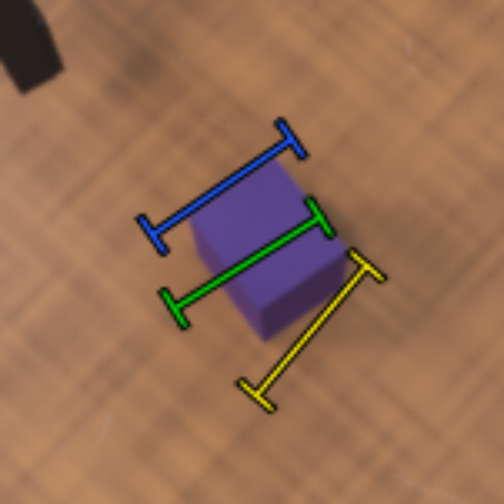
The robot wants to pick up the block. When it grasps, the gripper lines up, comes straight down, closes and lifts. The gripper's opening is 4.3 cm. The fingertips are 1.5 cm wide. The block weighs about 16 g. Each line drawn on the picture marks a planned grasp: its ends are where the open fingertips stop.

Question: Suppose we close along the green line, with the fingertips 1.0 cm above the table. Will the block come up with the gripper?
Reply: Yes
